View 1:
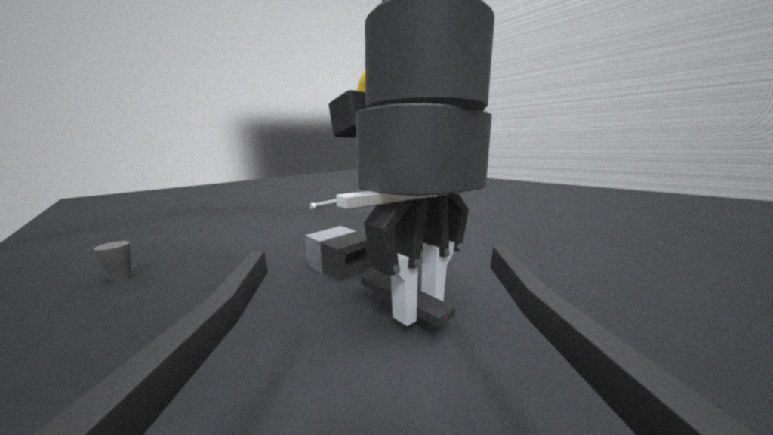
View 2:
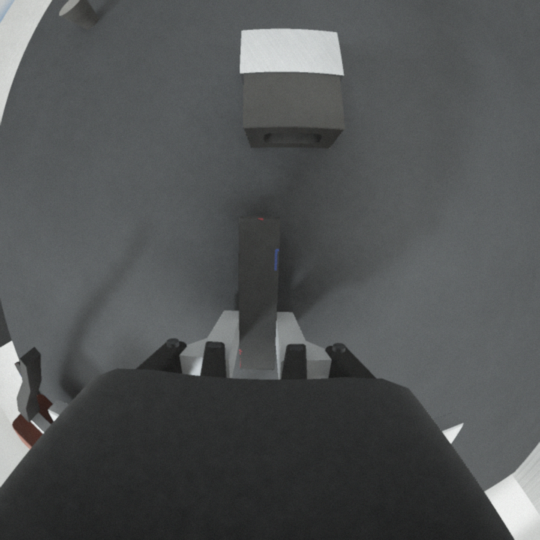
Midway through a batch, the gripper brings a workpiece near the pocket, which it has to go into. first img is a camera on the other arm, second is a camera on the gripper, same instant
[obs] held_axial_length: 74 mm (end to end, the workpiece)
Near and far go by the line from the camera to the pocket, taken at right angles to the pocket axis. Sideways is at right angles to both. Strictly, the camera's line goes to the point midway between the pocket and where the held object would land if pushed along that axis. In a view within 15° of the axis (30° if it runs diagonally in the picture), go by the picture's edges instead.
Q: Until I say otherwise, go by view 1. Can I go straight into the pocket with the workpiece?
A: No. Tilt the workpiece's tail end 2.1 deg away from the camera, pivoting on its tip. Roll it 2.7 deg counterclockwise, as seen from its tail end. Move the workpiece 9.3 mm up in the image and 10.8 mm away from the camera. Then guide it straight in.
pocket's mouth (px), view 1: x=356, y=258
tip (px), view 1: x=369, y=276
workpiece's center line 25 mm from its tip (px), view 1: x=391, y=288
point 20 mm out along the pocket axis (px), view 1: x=371, y=264
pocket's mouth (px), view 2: x=292, y=138
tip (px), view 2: x=260, y=216
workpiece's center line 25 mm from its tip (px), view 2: x=258, y=274
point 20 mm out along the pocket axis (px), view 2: x=293, y=183
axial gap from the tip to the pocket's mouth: 34.1 mm
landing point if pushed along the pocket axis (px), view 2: x=259, y=139
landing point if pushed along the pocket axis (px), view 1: x=343, y=264
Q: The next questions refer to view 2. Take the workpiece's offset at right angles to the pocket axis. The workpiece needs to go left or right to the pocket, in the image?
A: Right
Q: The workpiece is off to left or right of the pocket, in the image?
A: Left
